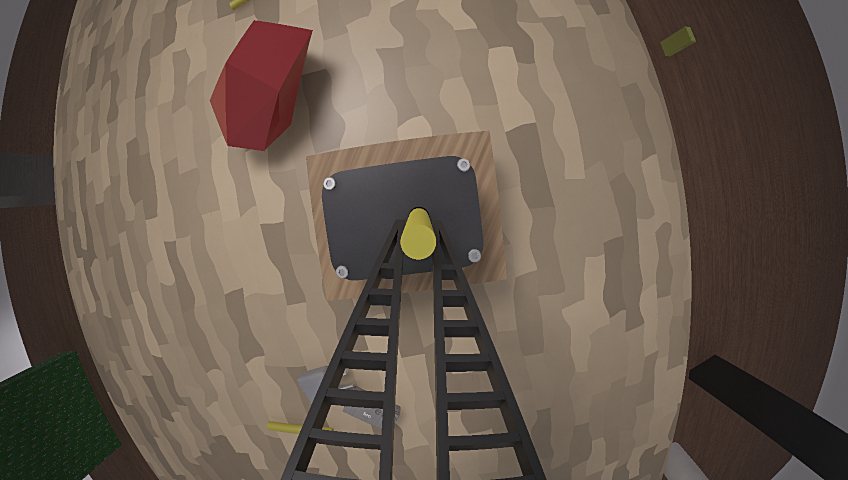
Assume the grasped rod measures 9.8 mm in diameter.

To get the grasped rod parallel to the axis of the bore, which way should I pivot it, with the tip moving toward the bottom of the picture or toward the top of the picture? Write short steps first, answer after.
Tip at (418, 218)
50 mm back along its center line: (418, 232)
If it were straight, that would be at (416, 223)
The difference has a component of 8.4 px toward the bottom of the picture
At about 2.98 px/mm, that's 8.4 / 2.98 = 2.8 mm
Its rear end leans asin(2.8 / 50) = 3° that way, so its tip points toward the top of the picture
So: Down

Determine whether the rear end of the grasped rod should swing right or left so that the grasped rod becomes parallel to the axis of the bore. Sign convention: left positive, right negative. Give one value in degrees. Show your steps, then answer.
Tip at (418, 218)
50 mm back along its center line: (418, 232)
If it were straight, that would be at (416, 223)
The difference has a component of 2.1 px right
At about 2.99 px/mm, that's 2.1 / 2.99 = 0.7 mm
Its rear end leans asin(0.7 / 50) = 1° that way, so its tip points left
So: 1
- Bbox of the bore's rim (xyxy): [408, 206, 429, 227]
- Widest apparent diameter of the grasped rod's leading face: 20 px
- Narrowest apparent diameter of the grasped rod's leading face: 20 px
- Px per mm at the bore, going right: 2.0
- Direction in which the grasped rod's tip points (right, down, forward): [-0.01, -0.16, 0.99]
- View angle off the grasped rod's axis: 5°

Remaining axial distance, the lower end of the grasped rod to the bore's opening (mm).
Hard to tell when looking along the axis: roughly 0 to 14 mm. A side view would settle it.
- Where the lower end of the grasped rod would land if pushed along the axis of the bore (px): (418, 218)
